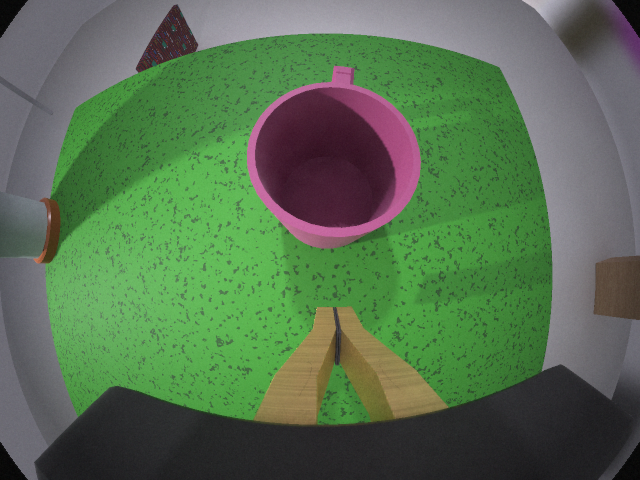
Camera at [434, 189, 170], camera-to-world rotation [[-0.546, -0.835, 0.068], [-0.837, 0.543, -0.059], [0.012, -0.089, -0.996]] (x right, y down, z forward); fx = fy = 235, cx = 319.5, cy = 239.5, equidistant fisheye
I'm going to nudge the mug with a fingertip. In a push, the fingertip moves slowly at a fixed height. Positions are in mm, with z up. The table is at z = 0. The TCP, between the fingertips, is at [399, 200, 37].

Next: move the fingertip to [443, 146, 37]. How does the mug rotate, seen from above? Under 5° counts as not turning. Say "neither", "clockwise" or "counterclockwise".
counterclockwise

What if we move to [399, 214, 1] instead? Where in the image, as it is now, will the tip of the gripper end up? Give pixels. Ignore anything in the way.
[314, 319]

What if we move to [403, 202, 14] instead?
[325, 310]
